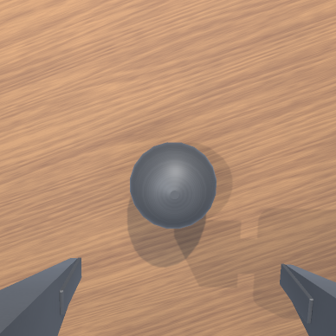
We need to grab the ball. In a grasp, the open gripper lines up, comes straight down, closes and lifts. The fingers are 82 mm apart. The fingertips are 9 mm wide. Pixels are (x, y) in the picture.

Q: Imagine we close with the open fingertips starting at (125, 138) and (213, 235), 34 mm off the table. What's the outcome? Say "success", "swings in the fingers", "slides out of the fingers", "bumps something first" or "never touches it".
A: success
